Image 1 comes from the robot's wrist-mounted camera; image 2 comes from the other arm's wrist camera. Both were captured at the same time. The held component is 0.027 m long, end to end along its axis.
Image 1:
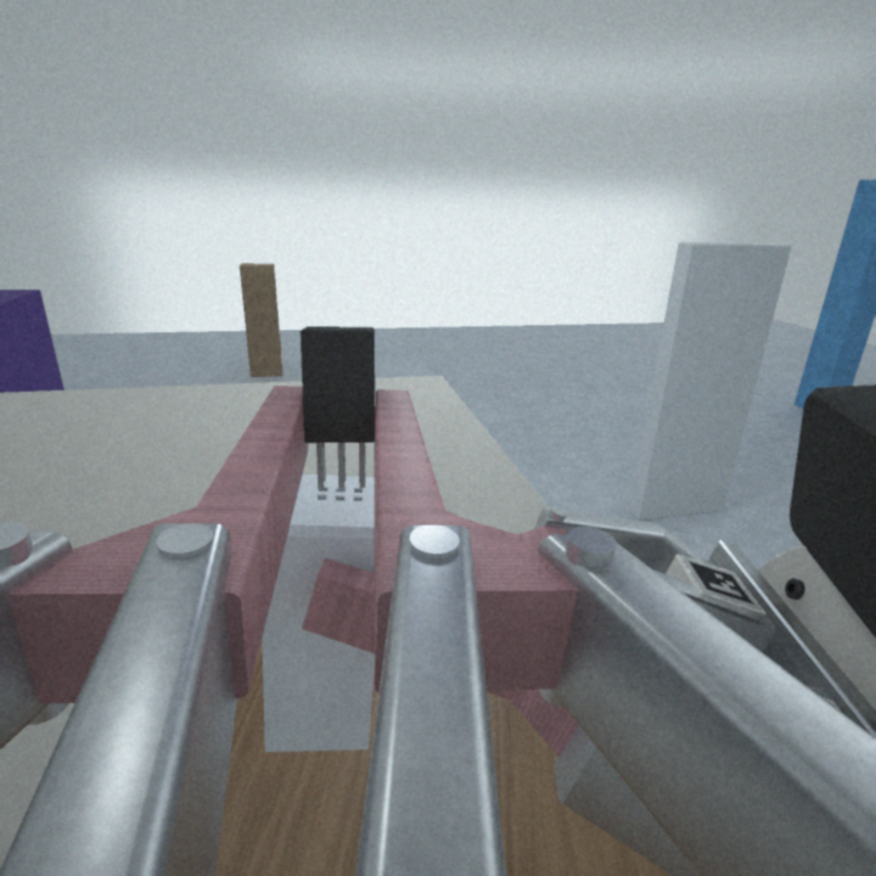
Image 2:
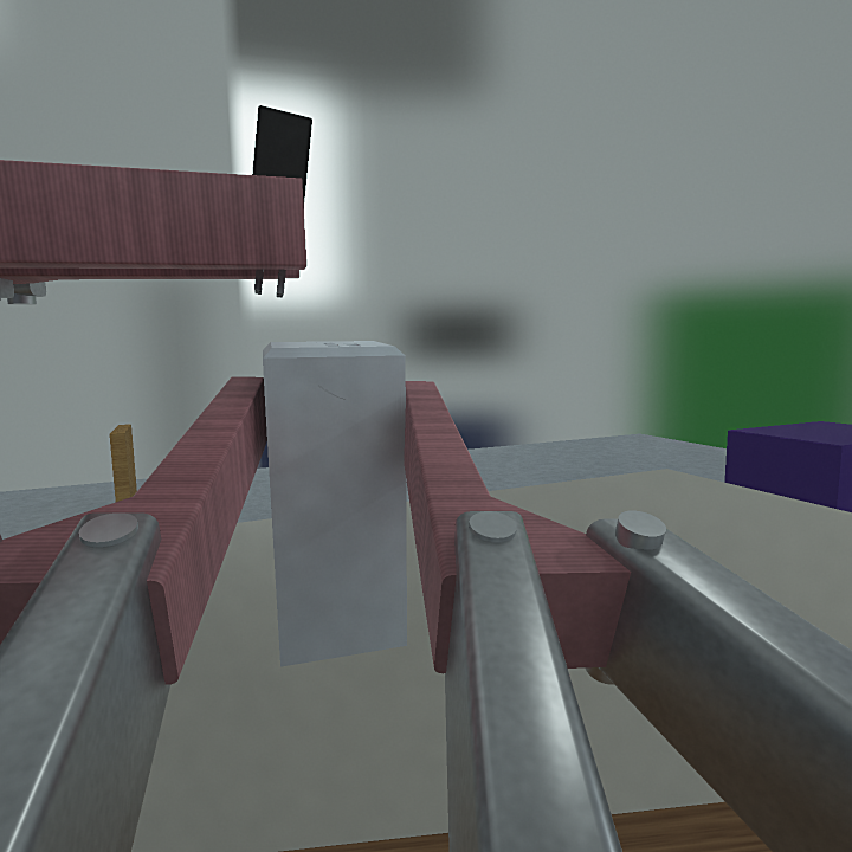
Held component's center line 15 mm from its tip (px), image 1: [340, 399]
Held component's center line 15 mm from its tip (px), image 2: [277, 200]
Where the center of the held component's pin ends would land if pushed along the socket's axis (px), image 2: [271, 345]
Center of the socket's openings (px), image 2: [342, 344]
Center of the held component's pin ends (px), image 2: [268, 293]

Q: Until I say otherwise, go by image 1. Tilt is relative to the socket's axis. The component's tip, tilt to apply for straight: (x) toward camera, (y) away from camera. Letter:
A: y

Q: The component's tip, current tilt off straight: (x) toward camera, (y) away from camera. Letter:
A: x
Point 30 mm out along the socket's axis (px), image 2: [336, 161]
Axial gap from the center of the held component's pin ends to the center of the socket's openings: 9 mm
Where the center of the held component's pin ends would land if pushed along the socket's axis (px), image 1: [340, 526]
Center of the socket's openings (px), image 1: [340, 493]

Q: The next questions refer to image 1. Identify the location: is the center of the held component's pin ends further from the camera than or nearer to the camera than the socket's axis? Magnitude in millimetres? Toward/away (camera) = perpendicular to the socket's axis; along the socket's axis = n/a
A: 12 mm nearer
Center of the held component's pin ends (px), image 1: [342, 484]
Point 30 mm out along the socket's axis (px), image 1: [345, 346]

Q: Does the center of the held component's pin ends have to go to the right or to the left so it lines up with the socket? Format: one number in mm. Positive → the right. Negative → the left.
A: 0

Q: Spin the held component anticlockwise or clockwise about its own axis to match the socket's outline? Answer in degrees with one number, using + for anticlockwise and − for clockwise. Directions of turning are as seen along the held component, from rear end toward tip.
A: 0.0
